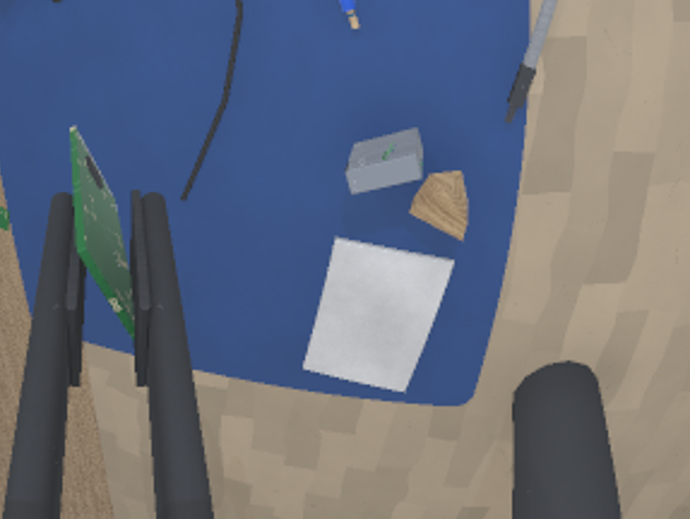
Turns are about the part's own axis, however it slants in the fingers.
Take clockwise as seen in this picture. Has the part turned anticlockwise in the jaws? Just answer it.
Yes
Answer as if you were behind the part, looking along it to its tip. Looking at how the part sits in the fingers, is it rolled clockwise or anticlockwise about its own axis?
Anticlockwise
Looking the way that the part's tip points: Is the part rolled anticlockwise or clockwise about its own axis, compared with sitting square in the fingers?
Anticlockwise
